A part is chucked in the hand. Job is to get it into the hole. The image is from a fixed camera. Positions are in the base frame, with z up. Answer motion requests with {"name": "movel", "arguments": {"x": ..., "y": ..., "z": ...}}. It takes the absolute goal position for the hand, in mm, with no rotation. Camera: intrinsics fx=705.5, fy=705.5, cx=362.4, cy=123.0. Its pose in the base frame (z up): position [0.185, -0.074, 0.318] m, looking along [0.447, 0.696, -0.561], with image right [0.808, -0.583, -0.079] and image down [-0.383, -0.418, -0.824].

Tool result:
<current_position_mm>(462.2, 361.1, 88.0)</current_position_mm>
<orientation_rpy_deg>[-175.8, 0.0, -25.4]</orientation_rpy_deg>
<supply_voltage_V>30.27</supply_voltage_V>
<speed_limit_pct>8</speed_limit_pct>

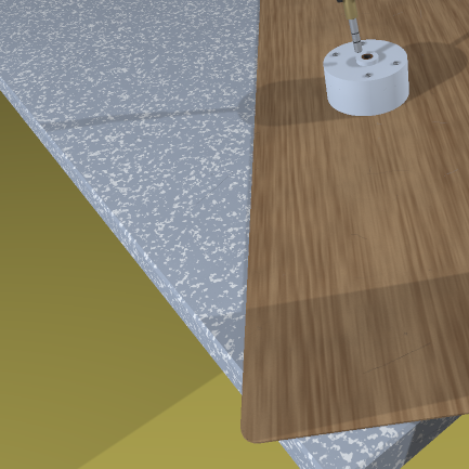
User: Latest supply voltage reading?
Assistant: 30.27 V
